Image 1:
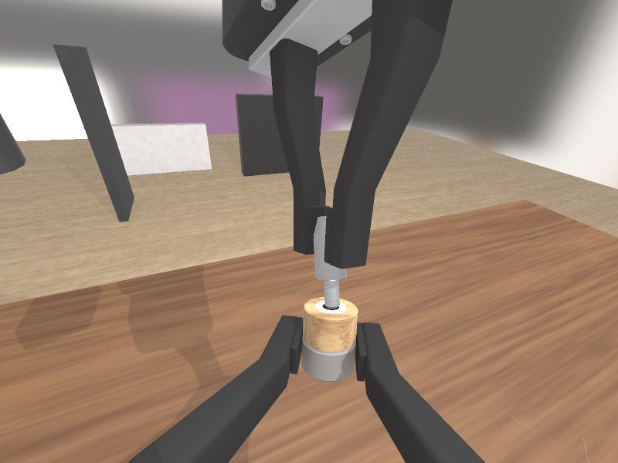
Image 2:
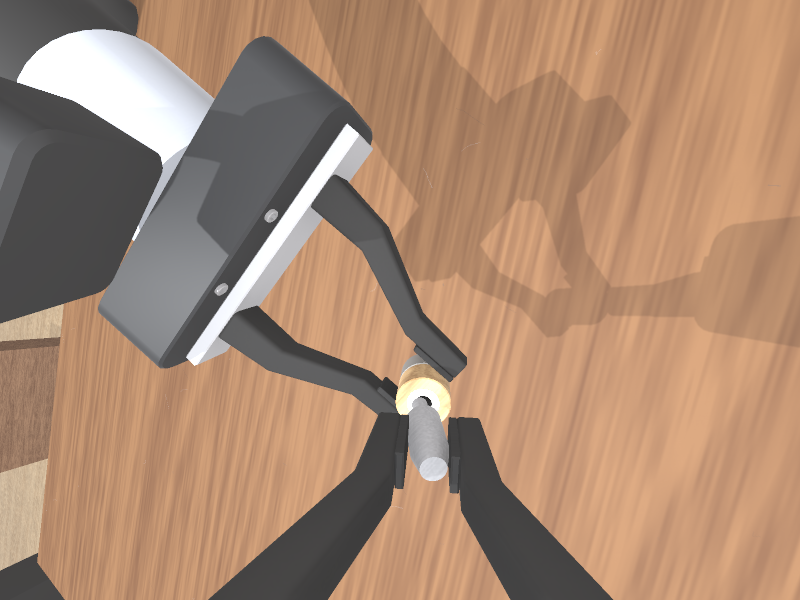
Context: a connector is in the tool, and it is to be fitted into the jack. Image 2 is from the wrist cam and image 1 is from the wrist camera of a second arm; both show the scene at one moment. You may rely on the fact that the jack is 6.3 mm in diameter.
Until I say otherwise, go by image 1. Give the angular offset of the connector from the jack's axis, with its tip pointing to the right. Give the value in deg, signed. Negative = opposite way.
+6
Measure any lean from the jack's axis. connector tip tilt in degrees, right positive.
6
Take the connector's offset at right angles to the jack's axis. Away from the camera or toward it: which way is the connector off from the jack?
toward
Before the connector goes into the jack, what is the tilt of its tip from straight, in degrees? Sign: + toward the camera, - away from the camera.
+7°
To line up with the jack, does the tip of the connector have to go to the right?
No
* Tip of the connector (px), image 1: (332, 307)
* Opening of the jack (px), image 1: (330, 306)
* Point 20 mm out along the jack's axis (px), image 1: (333, 254)
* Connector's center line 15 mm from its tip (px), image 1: (330, 266)
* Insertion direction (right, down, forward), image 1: [-0.04, 0.99, 0.13]
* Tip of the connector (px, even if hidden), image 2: (419, 403)
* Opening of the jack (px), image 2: (423, 403)
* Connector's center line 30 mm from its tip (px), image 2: (431, 460)
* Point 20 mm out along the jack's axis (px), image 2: (421, 438)
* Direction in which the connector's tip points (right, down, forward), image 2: [-0.06, -0.23, 0.97]
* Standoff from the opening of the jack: 0 mm
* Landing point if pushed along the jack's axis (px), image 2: (419, 402)
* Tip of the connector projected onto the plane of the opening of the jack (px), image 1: (332, 308)
